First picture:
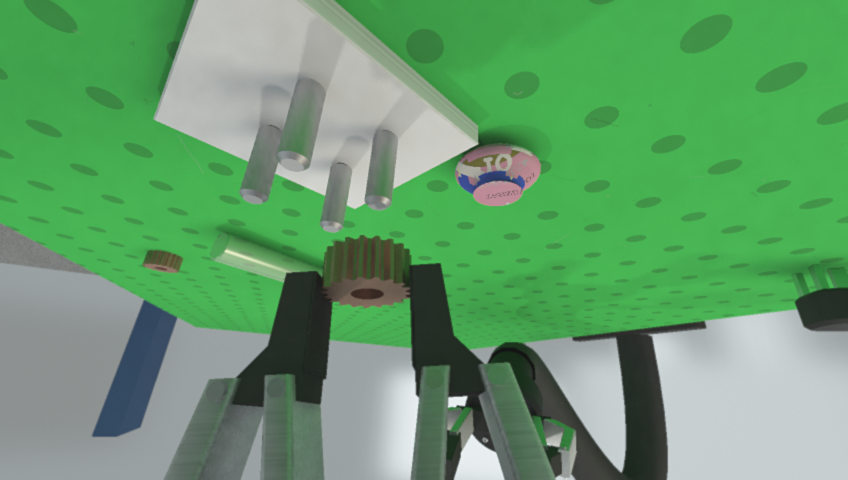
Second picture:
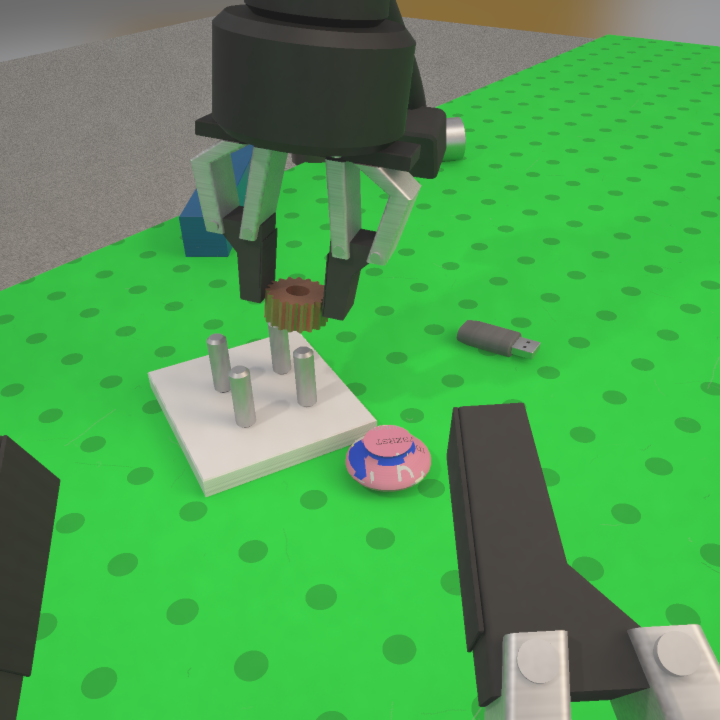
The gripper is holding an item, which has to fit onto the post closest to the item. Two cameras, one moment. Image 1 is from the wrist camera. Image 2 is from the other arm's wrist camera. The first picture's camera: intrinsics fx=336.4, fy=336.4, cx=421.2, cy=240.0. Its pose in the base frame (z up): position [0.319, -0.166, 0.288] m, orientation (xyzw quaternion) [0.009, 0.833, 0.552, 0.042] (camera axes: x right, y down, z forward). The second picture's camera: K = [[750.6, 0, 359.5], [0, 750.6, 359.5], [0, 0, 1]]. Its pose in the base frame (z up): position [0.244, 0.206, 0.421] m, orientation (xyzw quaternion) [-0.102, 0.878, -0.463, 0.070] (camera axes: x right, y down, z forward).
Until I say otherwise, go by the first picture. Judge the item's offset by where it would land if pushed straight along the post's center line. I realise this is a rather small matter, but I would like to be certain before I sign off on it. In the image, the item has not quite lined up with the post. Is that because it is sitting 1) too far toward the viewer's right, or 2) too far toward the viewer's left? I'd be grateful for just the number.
2

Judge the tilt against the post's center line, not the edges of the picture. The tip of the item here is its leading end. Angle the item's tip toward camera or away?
toward

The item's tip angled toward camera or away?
away

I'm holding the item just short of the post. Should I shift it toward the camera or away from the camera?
I should shift it toward the camera.

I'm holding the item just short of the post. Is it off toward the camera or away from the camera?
It's off away from the camera.

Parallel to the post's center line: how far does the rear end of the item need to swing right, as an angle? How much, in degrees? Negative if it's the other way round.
-5

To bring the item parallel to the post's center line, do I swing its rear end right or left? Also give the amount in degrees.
5 degrees left

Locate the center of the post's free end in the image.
[377, 206]

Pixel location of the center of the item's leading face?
[368, 255]

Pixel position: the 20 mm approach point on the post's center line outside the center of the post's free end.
[370, 260]

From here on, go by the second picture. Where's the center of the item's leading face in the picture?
[296, 317]

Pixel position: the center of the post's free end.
[302, 350]

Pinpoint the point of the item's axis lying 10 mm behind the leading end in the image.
[297, 297]

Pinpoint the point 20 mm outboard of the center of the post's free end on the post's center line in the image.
[299, 312]

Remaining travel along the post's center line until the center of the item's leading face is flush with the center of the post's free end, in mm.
18 mm

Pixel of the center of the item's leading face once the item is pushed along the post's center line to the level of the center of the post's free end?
[299, 351]

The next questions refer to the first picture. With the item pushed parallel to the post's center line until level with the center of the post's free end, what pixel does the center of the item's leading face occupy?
[374, 208]

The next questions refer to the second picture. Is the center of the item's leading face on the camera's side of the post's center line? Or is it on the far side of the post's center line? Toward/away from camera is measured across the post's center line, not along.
Camera's side

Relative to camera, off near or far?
Near
